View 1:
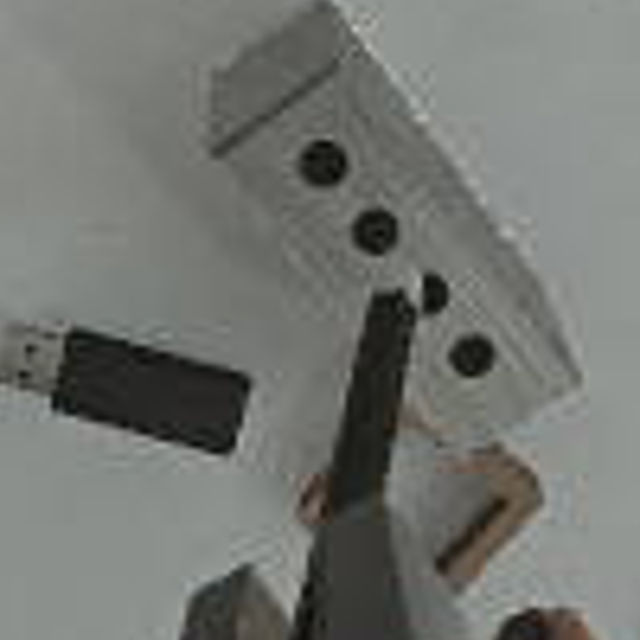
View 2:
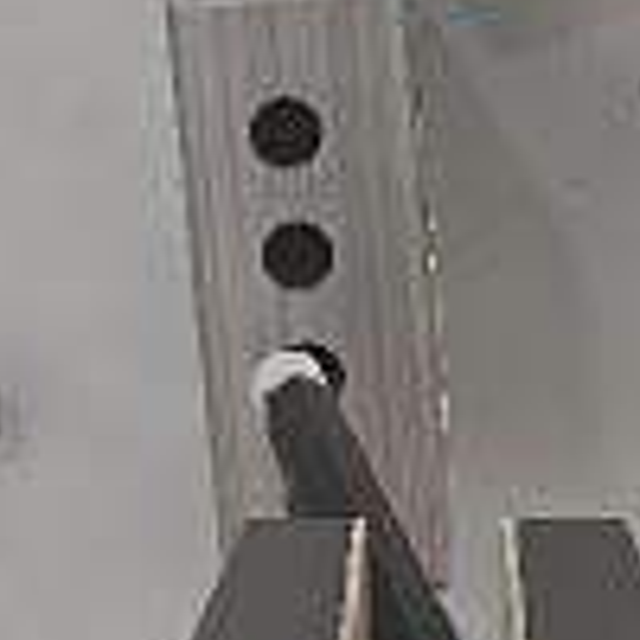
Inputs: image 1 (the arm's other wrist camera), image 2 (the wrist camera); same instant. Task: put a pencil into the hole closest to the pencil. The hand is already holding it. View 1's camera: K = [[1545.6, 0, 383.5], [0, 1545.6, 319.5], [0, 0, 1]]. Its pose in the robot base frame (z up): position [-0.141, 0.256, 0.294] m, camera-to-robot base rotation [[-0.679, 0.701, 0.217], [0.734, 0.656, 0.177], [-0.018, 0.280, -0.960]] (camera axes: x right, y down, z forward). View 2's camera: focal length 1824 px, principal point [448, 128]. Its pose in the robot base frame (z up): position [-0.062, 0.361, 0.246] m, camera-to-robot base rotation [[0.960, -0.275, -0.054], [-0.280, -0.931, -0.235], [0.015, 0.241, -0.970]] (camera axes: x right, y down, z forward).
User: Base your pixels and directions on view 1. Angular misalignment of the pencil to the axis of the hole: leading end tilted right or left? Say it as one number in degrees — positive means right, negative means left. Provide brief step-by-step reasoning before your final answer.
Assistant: Leading end at [398, 278]
50 mm back along its center line: [361, 457]
If it were straight, that would be at [435, 434]
The difference has a component of 77.1 px left
At about 8.1 px/mm, that's 77.1 / 8.1 = 9.5 mm
Its rear end leans asin(9.5 / 50) = 11° that way, so its leading end points right
So: 11
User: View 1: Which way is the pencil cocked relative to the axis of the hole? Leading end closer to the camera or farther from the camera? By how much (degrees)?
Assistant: 2 degrees closer
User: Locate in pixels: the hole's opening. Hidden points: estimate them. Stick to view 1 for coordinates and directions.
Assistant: [375, 231]
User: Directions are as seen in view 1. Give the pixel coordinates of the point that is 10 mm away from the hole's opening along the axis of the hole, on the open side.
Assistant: [380, 255]
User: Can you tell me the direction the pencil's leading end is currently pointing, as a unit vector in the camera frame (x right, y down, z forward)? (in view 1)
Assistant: [0.10, -0.47, 0.88]
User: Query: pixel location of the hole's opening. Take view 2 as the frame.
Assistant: [309, 378]
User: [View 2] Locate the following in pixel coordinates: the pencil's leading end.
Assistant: [287, 384]
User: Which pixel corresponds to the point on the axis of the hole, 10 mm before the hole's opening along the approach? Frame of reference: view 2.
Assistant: [302, 398]
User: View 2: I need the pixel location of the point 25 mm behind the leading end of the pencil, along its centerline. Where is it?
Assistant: [315, 450]
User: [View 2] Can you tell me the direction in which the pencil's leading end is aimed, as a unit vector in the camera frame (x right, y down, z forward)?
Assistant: [-0.19, -0.10, 0.98]
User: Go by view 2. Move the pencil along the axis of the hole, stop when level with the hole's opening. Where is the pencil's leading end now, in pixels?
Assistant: [299, 355]
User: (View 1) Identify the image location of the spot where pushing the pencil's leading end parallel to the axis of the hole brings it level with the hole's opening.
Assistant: [389, 241]
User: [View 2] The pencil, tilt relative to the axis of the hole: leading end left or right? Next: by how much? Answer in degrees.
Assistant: 11 degrees left
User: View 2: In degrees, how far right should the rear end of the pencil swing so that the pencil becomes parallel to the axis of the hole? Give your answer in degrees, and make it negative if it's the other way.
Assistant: -11
